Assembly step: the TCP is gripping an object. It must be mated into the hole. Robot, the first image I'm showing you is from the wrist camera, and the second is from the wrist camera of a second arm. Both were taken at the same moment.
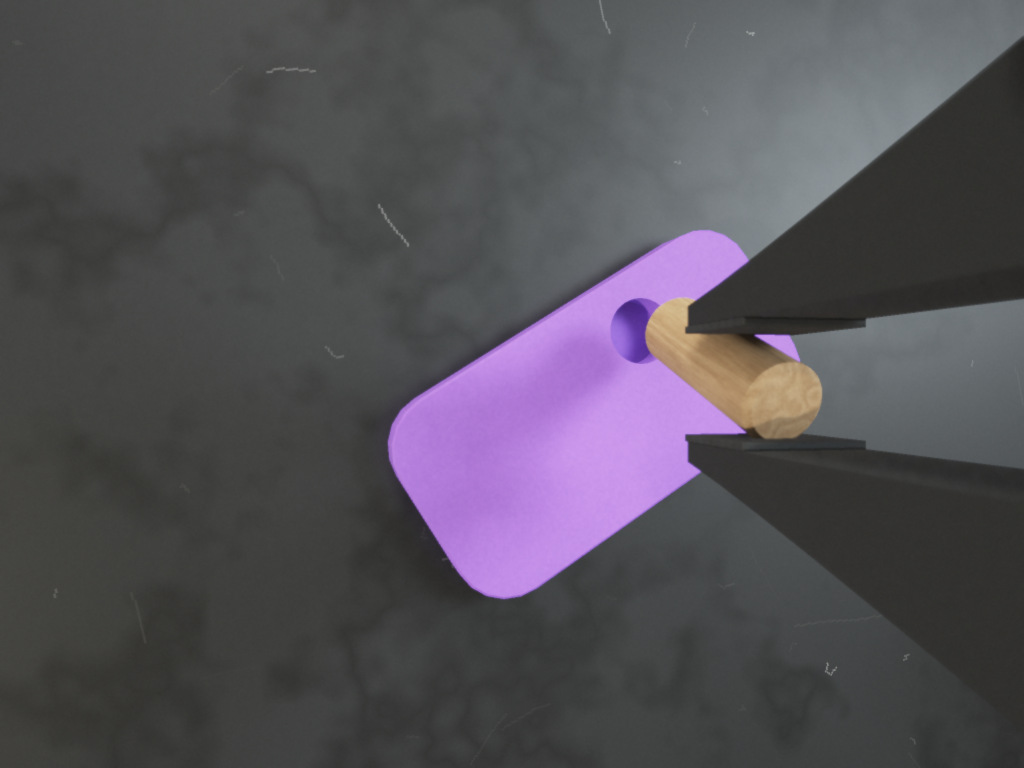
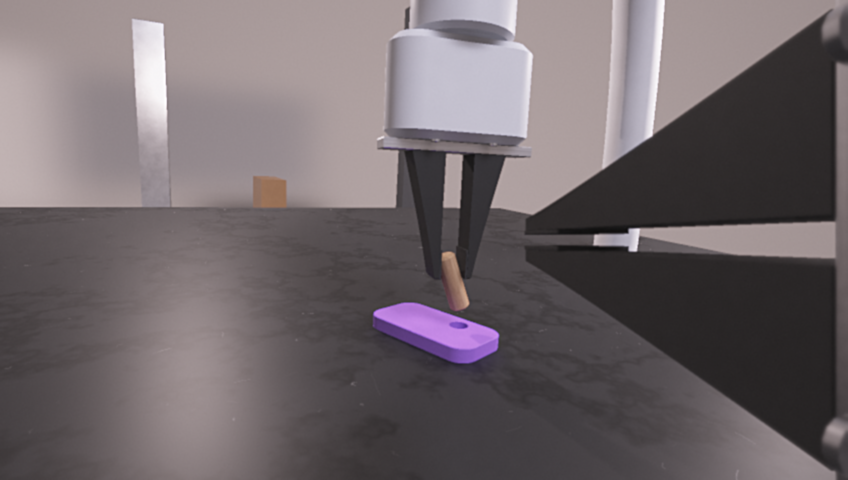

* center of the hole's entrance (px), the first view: [641, 330]
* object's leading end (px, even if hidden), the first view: [675, 329]
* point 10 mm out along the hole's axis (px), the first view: [663, 327]
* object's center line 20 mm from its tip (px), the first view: [730, 368]
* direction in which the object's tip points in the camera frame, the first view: [-0.23, -0.36, 0.90]
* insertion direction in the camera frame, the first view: [-0.24, 0.00, 0.97]
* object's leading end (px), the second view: [459, 306]
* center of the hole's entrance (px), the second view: [458, 325]
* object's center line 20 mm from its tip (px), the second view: [451, 278]
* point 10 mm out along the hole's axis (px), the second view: [459, 310]
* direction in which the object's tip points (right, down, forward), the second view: [0.29, 0.92, 0.28]
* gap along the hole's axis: 13 mm
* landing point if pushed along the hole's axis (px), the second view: [458, 325]
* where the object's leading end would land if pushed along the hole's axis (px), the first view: [646, 333]

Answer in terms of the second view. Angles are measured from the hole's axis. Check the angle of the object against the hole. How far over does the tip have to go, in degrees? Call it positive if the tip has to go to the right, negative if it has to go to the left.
-19.3°

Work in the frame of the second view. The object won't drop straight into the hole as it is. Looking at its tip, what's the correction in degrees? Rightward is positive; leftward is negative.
-19.3°

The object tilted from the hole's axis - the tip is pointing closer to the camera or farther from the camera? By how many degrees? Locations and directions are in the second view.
8.8° farther

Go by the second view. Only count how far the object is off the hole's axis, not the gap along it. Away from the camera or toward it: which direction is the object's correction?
Away from the camera.

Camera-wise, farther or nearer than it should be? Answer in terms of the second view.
Nearer

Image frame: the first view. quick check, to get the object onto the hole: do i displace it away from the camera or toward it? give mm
toward the camera, 1 mm

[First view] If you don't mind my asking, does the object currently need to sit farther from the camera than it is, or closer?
closer
